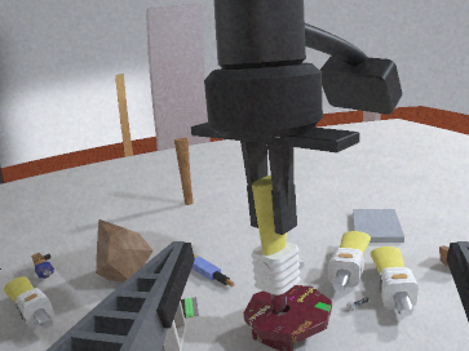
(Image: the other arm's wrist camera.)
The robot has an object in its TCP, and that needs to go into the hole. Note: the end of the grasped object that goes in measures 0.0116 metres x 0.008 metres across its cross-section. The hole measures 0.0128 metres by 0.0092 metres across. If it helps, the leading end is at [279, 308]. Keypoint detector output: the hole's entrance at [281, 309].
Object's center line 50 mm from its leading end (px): [274, 241]
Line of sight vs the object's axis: 55°
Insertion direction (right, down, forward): [0.02, 0.92, 0.38]
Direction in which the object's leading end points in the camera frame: [0.02, 0.92, 0.38]
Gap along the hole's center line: 0.1 mm
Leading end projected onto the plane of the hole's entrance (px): [279, 308]
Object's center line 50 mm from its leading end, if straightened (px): [274, 241]
